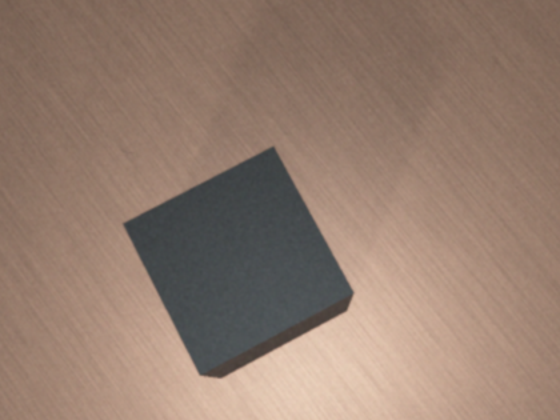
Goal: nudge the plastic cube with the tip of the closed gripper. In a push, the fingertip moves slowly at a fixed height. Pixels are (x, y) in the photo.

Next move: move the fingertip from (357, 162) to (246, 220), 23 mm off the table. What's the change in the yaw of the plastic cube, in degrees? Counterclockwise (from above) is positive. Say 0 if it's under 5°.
32
